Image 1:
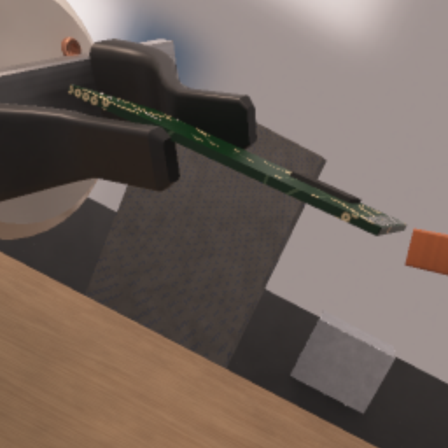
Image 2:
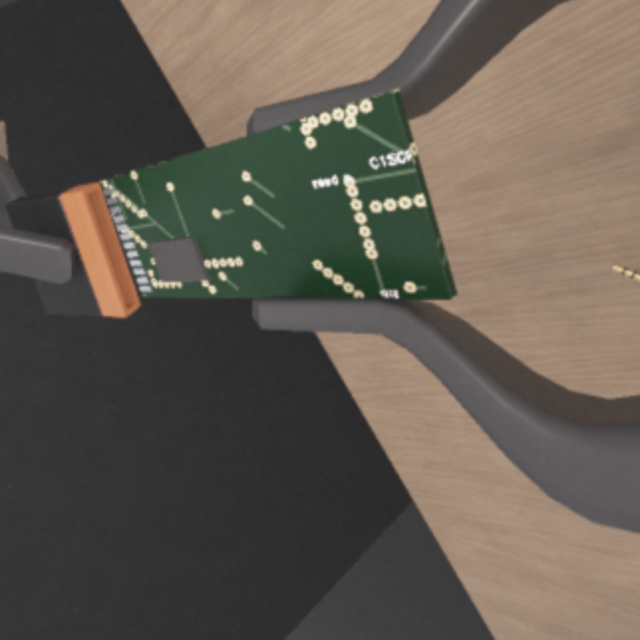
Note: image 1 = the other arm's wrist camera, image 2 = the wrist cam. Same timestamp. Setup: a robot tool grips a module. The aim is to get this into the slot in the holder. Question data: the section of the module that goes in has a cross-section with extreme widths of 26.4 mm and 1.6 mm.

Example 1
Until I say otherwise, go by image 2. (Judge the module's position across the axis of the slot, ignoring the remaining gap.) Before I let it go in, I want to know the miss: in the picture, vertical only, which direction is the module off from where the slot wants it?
Up
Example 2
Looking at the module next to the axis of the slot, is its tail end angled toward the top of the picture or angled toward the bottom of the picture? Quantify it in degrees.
2 degrees up
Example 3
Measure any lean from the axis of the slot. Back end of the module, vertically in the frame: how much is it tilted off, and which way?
2°, up
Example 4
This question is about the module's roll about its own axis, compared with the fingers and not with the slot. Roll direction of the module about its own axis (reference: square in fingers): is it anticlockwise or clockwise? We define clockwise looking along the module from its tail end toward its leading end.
Anticlockwise
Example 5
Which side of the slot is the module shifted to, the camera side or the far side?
The camera side, 3.0 mm.
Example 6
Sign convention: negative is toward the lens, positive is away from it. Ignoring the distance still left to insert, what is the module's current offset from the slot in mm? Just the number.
-3.0
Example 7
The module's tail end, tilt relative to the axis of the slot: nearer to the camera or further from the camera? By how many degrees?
14 degrees nearer
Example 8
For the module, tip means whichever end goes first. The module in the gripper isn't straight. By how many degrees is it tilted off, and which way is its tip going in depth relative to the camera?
14°, tip away from the camera
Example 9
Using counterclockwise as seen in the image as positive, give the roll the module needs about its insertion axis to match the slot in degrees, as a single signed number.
2
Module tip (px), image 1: (394, 229)
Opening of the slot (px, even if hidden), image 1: (429, 247)
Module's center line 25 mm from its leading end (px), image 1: (276, 175)
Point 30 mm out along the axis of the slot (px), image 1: (286, 216)
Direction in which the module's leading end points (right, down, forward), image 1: [0.87, 0.45, -0.21]
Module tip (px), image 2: (123, 239)
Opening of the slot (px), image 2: (112, 251)
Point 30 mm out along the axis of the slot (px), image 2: (230, 242)
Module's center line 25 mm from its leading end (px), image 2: (204, 228)
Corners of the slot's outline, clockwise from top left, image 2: (87, 194), (97, 189), (136, 303), (127, 310)
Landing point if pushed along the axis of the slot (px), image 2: (102, 241)
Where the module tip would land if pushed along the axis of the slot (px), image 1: (428, 236)
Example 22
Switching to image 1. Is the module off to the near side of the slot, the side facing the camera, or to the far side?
near
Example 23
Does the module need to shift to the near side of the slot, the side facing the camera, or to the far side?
far
